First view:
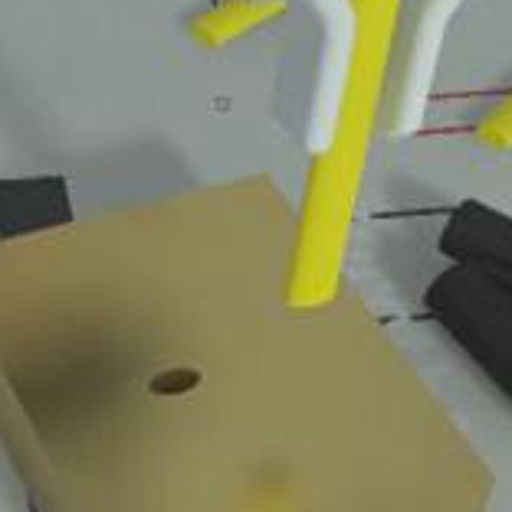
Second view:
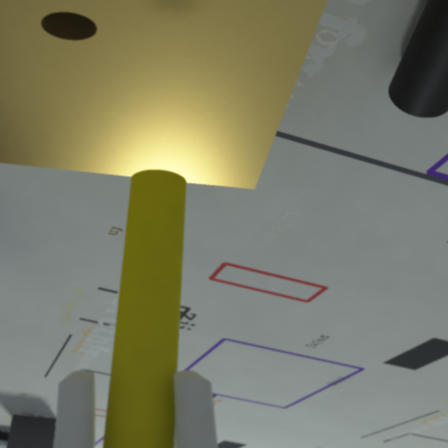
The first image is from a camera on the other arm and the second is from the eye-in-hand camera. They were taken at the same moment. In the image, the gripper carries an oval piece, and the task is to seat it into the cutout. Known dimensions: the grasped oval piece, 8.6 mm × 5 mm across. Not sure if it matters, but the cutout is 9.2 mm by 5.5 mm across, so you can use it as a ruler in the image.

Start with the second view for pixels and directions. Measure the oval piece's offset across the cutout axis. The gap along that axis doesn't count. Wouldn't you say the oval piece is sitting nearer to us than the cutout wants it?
No

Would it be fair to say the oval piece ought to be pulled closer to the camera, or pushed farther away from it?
pulled

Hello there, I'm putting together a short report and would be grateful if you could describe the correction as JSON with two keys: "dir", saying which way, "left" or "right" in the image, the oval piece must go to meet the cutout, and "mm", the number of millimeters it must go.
{"dir": "left", "mm": 17.4}

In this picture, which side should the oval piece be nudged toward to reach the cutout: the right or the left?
It should be nudged toward the left.

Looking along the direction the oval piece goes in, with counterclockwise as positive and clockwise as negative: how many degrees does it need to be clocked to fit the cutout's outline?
-2°
